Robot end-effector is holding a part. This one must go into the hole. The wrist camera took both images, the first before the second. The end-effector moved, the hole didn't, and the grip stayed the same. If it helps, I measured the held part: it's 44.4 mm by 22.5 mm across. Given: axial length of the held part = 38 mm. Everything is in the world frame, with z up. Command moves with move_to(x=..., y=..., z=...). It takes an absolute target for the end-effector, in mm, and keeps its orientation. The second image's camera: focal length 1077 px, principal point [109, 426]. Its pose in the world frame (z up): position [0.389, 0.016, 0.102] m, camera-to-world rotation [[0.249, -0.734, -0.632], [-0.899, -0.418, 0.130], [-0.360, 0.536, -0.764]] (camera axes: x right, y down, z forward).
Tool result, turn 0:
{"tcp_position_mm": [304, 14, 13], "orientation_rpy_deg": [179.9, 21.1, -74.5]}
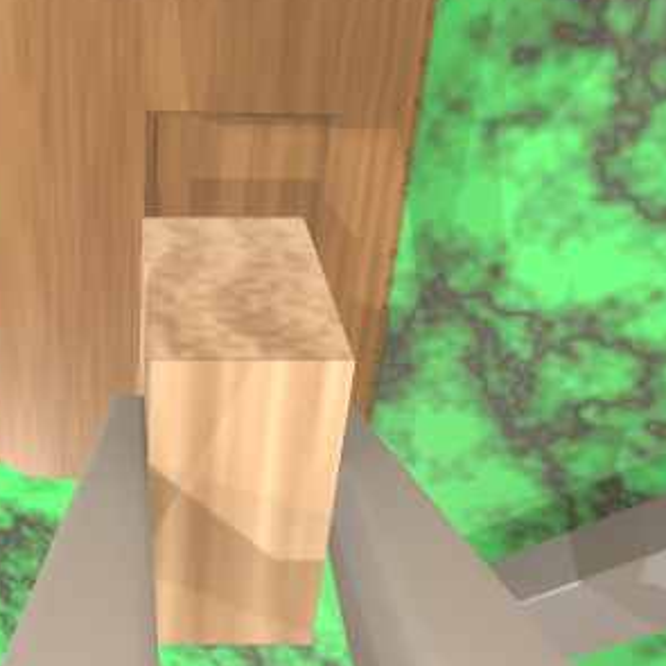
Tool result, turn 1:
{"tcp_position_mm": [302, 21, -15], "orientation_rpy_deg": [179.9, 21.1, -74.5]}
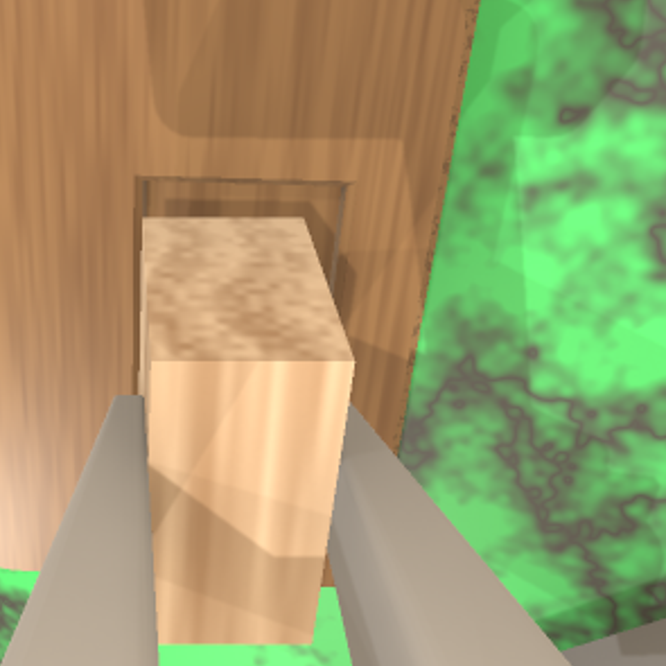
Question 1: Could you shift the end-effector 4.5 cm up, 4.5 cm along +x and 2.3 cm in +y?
move_to(x=347, y=44, z=30)
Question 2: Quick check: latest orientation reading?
[179.9, 21.1, -74.5]
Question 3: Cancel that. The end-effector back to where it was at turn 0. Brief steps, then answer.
Now at [302, 21, -15]
Move by [2, -7, 28]
x: 302 + 2 = 304
y: 21 - 7 = 14
z: -15 + 28 = 13
So: move_to(x=304, y=14, z=13)
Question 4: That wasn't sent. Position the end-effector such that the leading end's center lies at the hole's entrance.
move_to(x=298, y=20, z=-27)
